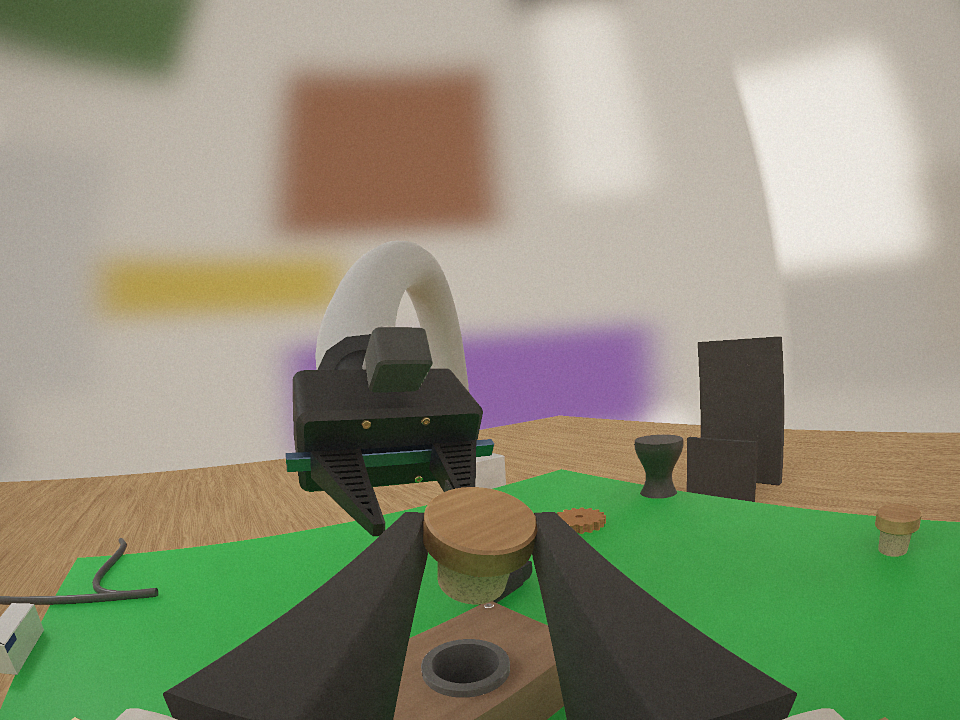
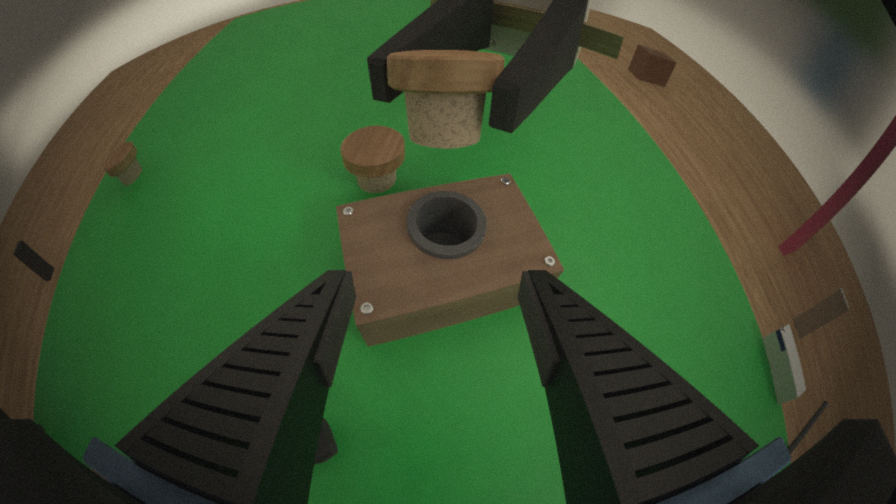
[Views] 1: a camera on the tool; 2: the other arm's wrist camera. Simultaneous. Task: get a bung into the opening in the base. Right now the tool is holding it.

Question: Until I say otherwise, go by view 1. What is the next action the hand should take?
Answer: Swing the bung's upper end 9° left and 17° away from the camera, pivoting on its leading end. Shift the bung 5.3 mm left and 3.4 mm away from the camera. Then slide it straight in.
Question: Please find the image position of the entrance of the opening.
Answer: (465, 662)
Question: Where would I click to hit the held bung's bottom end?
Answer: (471, 580)
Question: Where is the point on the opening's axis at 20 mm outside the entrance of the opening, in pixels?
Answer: (461, 623)
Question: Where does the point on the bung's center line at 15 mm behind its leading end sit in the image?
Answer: (476, 549)
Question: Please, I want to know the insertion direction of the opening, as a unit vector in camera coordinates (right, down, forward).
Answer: [0.06, 1.00, 0.00]
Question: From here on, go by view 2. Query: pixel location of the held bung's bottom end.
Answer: (444, 136)
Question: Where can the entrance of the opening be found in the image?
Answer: (447, 219)
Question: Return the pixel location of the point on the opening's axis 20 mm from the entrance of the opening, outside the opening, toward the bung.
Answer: (450, 188)
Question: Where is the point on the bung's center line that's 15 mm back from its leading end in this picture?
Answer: (445, 94)
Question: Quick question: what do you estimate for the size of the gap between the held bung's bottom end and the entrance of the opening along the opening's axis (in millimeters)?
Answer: 41.1
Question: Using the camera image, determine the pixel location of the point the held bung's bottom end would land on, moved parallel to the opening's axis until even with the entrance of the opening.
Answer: (438, 210)
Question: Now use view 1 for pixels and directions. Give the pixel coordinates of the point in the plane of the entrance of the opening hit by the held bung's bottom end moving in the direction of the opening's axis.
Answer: (479, 666)
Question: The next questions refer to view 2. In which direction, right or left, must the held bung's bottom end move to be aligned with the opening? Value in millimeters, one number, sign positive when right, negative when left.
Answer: 4.1
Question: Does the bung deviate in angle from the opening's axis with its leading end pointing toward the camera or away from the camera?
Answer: toward
